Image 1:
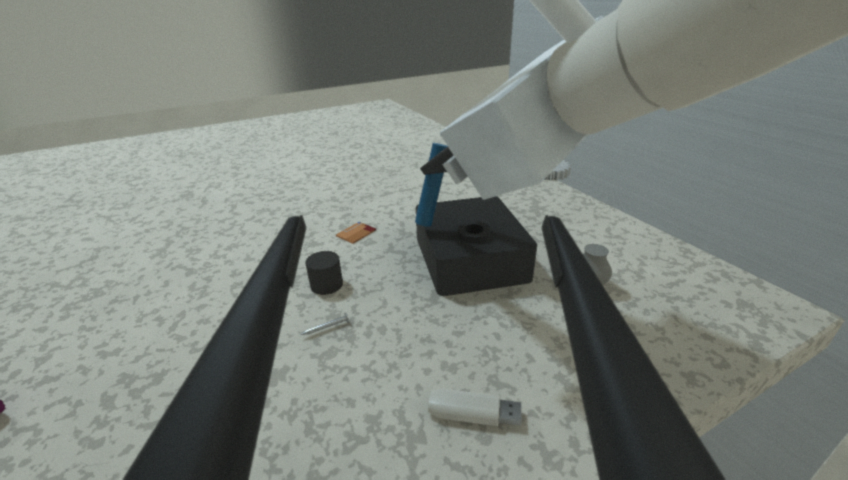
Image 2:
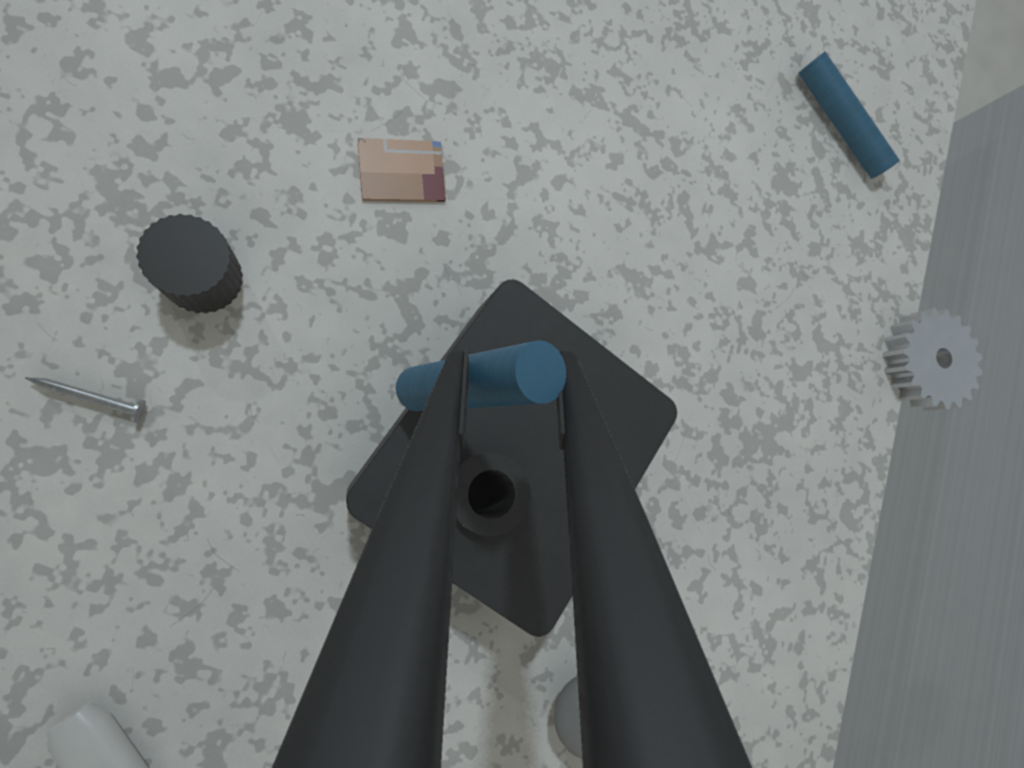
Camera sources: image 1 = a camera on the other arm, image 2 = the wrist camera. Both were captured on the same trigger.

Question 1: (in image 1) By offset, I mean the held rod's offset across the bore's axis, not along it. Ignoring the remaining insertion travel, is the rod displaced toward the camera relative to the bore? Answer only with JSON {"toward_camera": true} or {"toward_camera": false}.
{"toward_camera": false}

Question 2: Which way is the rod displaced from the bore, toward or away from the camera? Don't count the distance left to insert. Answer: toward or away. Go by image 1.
away

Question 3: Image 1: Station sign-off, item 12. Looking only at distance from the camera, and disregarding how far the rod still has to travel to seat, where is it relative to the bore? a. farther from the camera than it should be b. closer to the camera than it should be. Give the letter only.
a

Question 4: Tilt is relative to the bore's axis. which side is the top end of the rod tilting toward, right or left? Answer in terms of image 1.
right

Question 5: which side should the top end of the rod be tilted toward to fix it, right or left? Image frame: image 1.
left

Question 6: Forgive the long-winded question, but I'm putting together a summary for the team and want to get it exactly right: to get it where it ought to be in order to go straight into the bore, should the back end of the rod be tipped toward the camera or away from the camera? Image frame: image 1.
Toward

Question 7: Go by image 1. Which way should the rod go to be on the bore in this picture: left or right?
right
